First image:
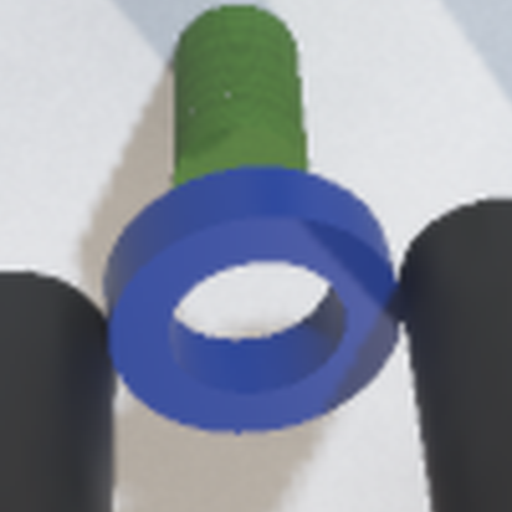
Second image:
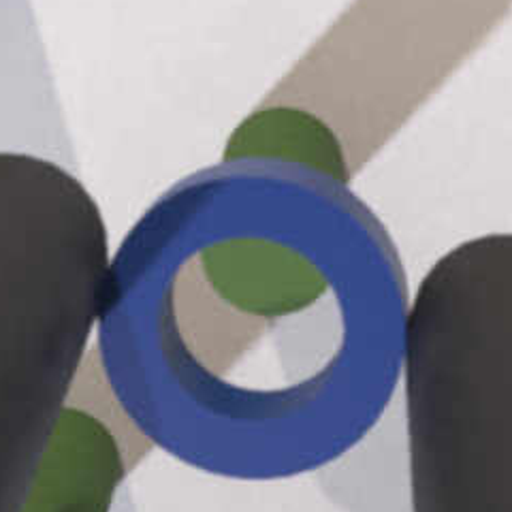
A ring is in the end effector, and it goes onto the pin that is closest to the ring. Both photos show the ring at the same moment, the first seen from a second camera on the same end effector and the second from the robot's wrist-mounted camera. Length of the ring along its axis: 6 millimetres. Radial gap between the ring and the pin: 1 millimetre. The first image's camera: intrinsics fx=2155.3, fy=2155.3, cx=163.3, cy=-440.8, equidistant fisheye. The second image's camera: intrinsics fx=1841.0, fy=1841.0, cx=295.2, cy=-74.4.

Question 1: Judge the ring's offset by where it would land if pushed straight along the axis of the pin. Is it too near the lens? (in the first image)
No
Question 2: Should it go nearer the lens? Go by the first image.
Yes
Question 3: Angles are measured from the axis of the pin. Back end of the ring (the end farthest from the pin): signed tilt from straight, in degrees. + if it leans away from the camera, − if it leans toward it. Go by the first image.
6°
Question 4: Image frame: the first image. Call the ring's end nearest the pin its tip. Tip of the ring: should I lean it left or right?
Right.
